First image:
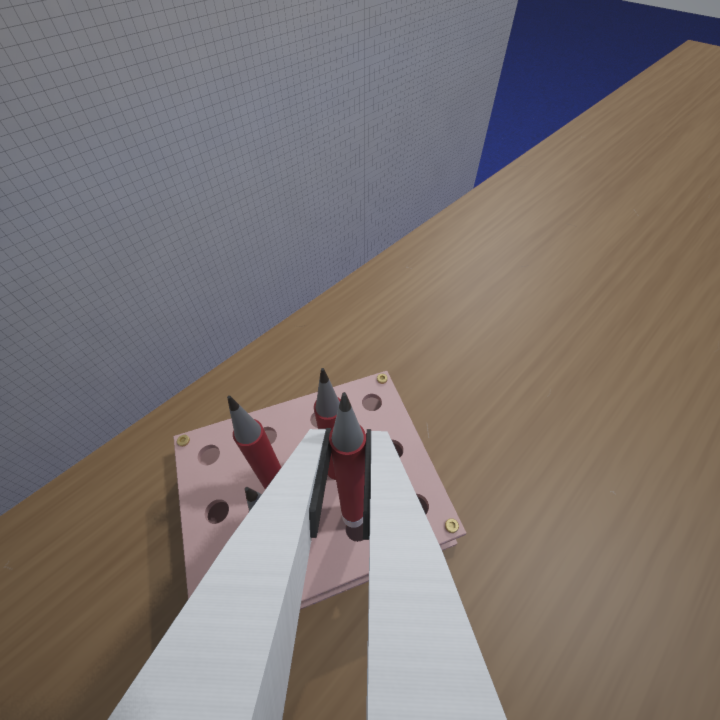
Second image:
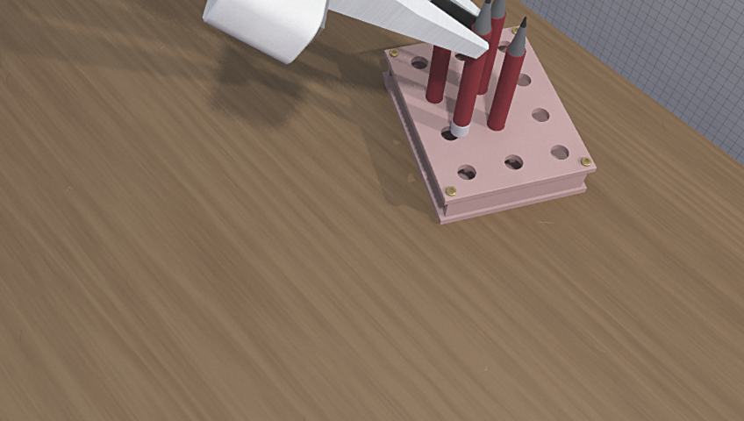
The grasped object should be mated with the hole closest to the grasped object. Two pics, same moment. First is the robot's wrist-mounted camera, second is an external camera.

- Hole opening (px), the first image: (357, 528)
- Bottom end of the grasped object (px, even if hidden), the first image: (353, 515)
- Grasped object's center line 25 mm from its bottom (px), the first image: (352, 501)
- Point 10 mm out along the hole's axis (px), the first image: (357, 523)
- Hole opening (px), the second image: (450, 133)
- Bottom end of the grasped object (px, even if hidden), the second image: (459, 131)
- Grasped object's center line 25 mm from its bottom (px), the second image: (464, 106)
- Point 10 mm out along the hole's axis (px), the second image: (451, 123)
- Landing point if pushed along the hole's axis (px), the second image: (459, 131)
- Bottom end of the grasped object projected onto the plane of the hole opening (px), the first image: (353, 516)
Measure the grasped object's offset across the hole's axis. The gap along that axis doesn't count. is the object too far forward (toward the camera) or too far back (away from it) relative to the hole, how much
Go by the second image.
too far back, 3 mm
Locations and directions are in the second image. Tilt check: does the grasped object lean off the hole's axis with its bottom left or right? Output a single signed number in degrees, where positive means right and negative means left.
0
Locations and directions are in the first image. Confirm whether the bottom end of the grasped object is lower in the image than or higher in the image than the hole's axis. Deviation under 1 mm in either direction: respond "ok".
Higher
